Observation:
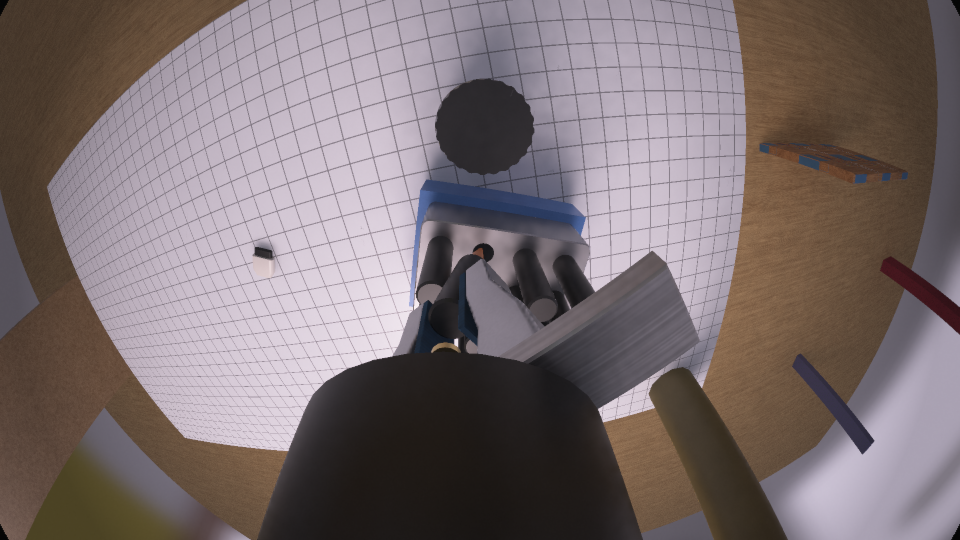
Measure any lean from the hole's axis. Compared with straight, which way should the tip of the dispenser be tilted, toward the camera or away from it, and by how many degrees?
Toward the camera, 10°
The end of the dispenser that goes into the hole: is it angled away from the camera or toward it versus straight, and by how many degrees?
Away from the camera, 10°
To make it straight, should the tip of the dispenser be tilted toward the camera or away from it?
The tip should be tilted 10° toward the camera.
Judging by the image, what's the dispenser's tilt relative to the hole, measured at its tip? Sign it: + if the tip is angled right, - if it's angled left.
8°
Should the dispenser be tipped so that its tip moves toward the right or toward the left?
Its tip should move toward the left.
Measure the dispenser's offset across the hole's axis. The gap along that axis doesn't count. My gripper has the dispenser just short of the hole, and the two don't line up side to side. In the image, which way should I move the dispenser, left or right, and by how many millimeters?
Right, 1.3 mm
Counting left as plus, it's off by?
1.3 mm
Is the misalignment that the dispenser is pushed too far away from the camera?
No
